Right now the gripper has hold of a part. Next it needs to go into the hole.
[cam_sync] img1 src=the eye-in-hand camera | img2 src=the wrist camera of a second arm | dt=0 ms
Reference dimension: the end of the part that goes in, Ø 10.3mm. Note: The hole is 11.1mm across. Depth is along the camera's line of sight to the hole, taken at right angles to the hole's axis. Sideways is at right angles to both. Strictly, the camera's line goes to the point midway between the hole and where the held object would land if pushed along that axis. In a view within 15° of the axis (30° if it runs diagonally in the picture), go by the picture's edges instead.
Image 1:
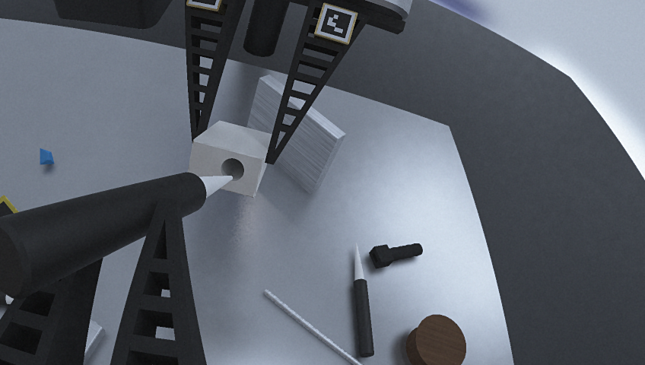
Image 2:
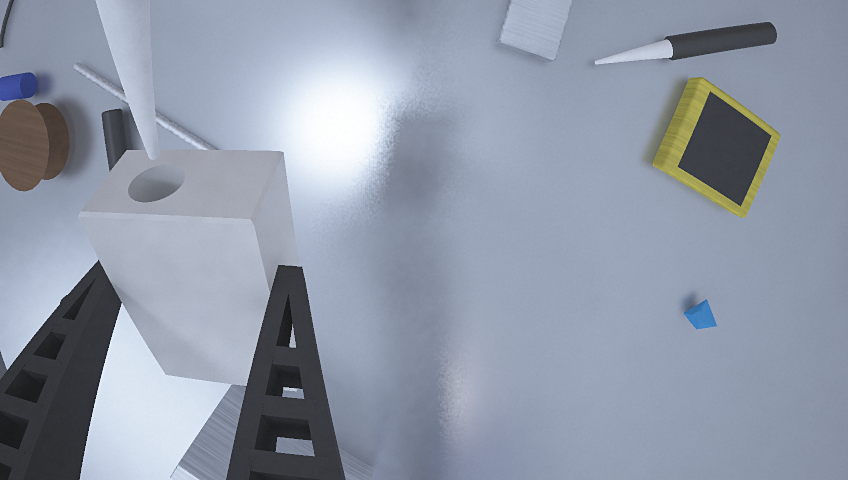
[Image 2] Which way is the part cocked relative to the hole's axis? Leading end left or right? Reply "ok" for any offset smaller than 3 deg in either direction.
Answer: ok
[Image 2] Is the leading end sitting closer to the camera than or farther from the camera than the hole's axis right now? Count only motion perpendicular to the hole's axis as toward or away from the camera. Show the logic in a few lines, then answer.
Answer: Image 2: leading end at [154, 155], hole at [156, 182]
Image 1: leading end at [230, 177], hole at [232, 169]
Let g be the gap along the axis, d the offset away from image 2's camera, and s the offset to the right in image 2
s ≈ 1.0 mm
In image 2 it looks 4.7 mm out along the axis: 0.85 g + 0.53 d = 4.7
In image 1 it looks 1.3 mm across the axis (right is positive): 0.82 d - 0.57 s = 1.3
Solving: g = 4.1 mm, d = 2.3 mm
Final answer: farther
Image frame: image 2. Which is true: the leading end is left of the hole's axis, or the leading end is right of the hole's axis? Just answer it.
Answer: right
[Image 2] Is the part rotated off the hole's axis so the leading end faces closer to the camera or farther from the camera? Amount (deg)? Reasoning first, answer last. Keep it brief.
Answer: If it were straight, the part would be seen about 61° from end-on
It's seen about 47° from end-on
Its rear end leans 61 - 47 = 14° closer to the camera, so its leading end points farther from the camera
Final answer: farther, 14 deg
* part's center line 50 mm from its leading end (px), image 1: [183, 194]
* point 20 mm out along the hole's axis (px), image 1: [222, 184]
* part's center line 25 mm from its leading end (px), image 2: [128, 34]
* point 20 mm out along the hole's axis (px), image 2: [127, 80]
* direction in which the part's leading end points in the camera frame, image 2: [-0.22, 0.57, 0.79]
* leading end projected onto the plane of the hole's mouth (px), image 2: [159, 174]
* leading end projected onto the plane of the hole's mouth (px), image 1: [232, 175]
